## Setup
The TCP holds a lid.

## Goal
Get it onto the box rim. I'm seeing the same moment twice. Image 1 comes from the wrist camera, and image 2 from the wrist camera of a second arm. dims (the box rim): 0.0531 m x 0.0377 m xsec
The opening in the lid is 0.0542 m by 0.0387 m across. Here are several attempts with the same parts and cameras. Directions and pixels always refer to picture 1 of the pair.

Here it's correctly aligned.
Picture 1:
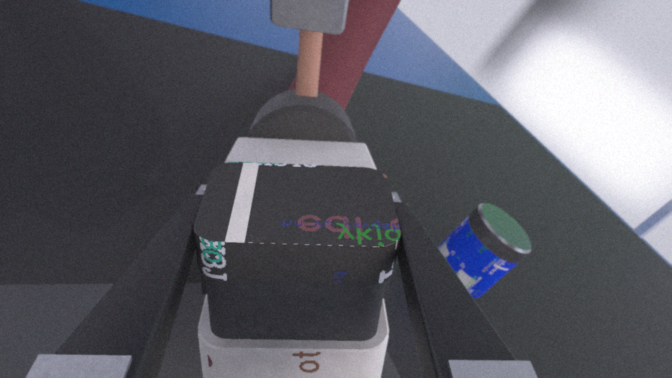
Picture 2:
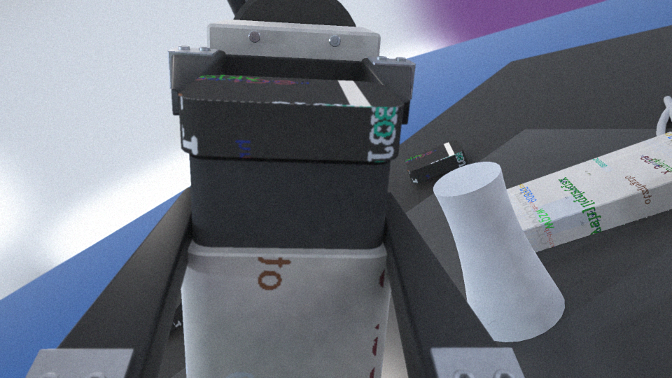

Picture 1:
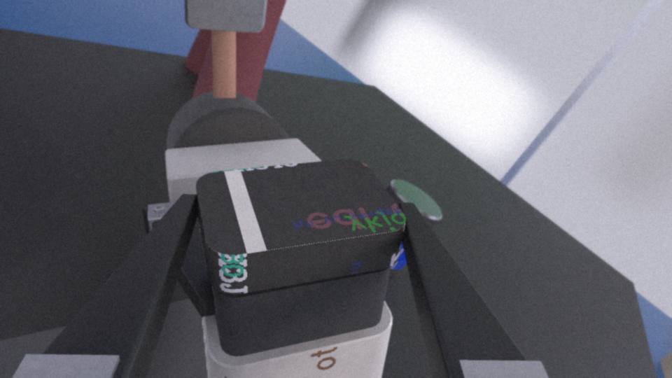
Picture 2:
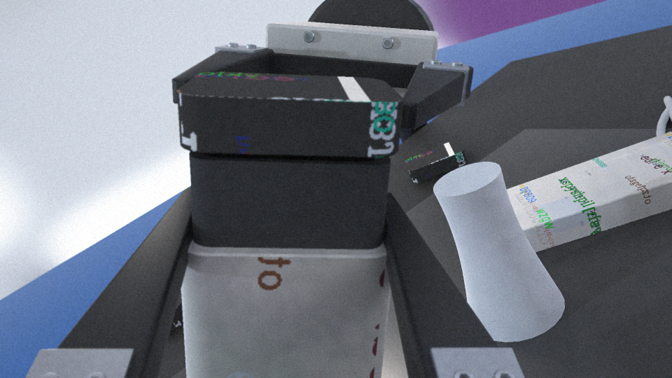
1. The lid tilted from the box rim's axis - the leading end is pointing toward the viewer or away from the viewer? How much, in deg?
0 degrees
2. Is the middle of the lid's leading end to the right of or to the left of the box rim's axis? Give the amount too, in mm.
0.1 mm right
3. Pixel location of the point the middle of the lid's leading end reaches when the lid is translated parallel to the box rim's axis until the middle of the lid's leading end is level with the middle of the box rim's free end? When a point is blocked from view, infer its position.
(296, 242)
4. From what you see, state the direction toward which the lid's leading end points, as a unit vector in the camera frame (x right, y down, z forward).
[-0.09, 0.84, 0.54]

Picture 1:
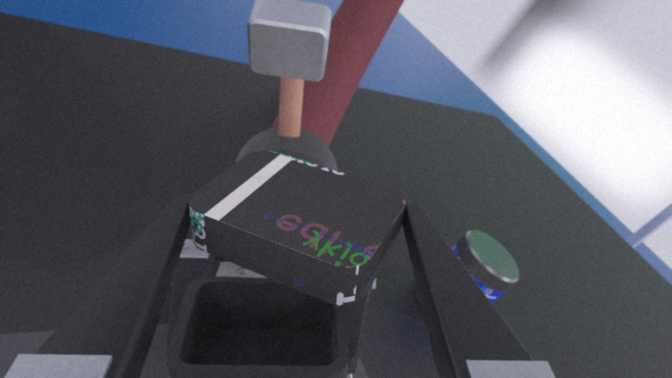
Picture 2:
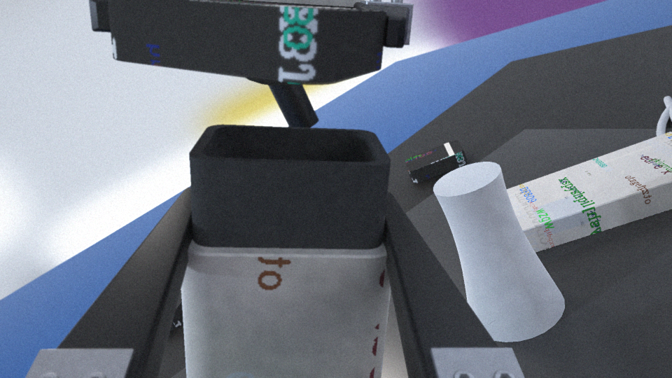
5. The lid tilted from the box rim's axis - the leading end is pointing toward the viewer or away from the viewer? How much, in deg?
0 degrees
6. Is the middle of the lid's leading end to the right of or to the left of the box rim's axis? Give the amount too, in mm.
10.7 mm right
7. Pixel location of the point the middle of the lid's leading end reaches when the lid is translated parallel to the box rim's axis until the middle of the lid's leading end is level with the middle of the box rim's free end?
(296, 290)
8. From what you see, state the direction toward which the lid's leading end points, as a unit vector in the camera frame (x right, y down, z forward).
[-0.07, 0.84, 0.54]
